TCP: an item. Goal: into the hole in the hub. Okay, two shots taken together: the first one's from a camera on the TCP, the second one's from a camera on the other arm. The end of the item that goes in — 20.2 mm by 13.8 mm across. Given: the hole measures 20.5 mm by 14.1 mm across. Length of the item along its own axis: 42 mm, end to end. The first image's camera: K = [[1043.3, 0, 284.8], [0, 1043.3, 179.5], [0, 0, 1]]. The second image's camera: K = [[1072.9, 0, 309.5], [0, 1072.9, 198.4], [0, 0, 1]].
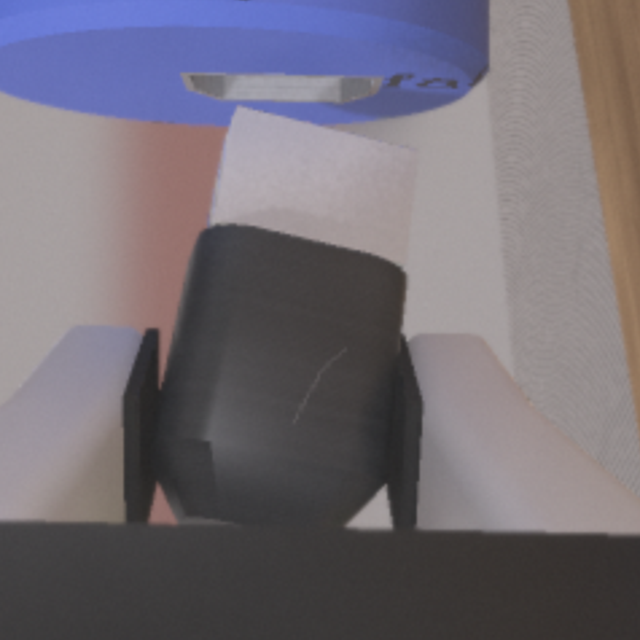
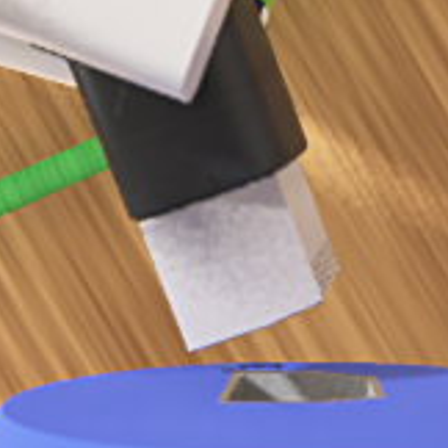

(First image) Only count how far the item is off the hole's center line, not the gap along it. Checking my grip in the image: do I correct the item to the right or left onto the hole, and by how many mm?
Left, 4 mm
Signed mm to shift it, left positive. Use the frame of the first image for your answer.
4 mm
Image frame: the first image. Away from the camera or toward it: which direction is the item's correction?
Away from the camera.
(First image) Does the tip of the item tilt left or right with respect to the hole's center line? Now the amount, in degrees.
8° right
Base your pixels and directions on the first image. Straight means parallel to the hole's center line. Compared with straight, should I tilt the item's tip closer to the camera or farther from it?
Closer to the camera.
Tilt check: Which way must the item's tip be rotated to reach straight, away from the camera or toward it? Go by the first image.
The tip must be rotated 21° toward the camera.
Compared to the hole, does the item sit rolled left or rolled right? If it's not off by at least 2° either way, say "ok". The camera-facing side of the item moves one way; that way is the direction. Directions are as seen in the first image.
right
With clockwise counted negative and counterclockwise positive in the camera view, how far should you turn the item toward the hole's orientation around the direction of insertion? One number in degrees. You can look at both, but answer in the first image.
+10°
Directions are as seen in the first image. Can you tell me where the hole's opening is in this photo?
[281, 88]
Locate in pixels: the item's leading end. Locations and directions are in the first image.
[314, 154]
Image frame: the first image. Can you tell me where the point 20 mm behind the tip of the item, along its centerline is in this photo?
[286, 321]
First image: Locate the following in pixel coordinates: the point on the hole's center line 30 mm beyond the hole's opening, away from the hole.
[276, 348]
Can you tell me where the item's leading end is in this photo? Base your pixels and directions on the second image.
[272, 305]
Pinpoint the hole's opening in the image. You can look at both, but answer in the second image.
[303, 386]
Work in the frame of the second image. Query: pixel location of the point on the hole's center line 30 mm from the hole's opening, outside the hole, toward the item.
[303, 96]
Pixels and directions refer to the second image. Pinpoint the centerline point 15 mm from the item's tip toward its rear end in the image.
[221, 174]
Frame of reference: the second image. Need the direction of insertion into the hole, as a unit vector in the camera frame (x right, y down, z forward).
[0.00, 1.00, -0.03]
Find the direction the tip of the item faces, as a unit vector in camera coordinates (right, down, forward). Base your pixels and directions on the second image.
[0.35, 0.93, 0.11]
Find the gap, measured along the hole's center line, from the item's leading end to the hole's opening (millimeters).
8
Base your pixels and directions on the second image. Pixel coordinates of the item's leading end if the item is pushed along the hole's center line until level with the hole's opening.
[271, 381]
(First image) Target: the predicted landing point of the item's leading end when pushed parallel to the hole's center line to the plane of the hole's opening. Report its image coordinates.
[315, 83]
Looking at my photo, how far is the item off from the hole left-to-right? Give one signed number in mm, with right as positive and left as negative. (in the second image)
-3 mm
